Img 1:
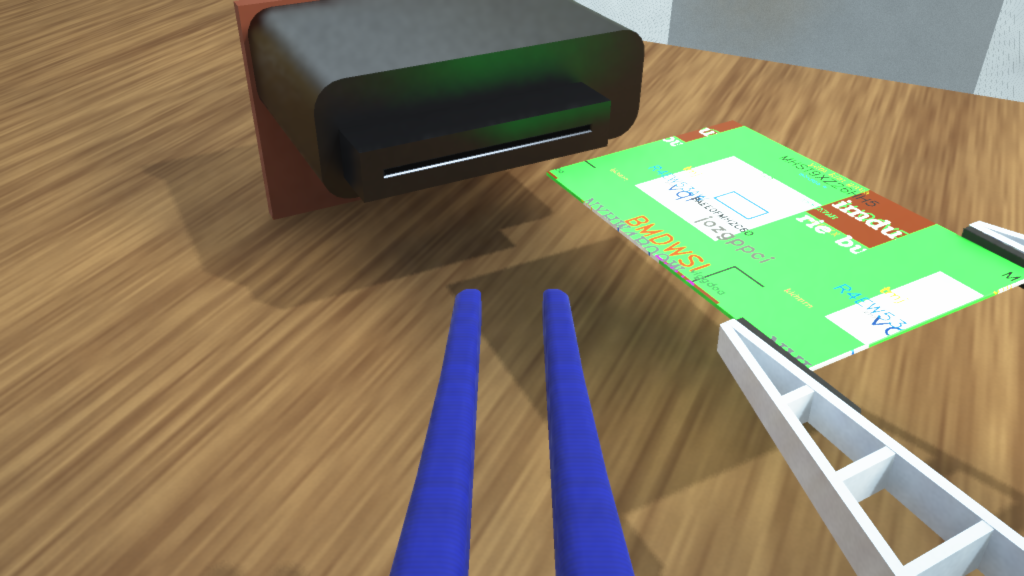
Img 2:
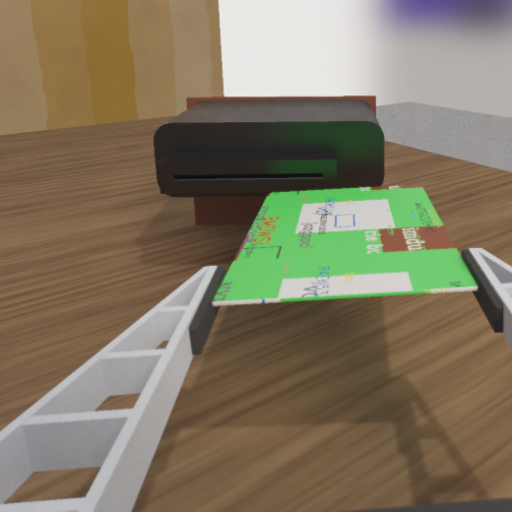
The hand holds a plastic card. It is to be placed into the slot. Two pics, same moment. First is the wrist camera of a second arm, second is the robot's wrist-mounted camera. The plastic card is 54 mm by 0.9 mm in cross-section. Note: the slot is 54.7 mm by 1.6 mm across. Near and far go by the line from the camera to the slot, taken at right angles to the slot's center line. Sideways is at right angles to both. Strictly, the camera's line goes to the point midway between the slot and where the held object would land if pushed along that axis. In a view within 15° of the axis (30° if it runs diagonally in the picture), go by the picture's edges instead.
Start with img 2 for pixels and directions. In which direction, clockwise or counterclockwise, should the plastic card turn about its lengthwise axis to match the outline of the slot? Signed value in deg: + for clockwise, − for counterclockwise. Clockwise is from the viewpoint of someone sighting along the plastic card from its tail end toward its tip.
2.9
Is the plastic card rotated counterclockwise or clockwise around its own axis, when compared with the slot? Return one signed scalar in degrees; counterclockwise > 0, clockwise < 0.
2.9
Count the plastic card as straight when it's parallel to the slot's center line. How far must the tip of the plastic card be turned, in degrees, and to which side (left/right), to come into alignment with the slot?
2.1 degrees, left
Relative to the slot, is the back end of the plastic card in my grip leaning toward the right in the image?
No
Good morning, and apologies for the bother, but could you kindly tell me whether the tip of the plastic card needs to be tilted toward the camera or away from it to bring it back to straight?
Toward
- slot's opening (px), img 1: [493, 149]
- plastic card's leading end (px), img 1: [643, 146]
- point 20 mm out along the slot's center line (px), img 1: [534, 184]
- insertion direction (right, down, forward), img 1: [-0.47, -0.51, 0.72]
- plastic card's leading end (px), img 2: [345, 189]
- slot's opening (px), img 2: [248, 176]
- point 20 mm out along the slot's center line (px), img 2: [239, 193]
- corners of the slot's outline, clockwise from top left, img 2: [175, 175], [320, 173], [320, 177], [176, 179]
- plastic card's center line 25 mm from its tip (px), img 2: [345, 209]
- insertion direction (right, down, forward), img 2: [-0.04, -0.24, 0.97]
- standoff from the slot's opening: 11.0 mm
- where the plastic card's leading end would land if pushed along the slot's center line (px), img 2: [344, 180]
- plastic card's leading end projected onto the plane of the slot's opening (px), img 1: [618, 129]
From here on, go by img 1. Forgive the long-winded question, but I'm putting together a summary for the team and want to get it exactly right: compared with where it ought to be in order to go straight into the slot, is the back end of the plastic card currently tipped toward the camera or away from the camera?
Toward
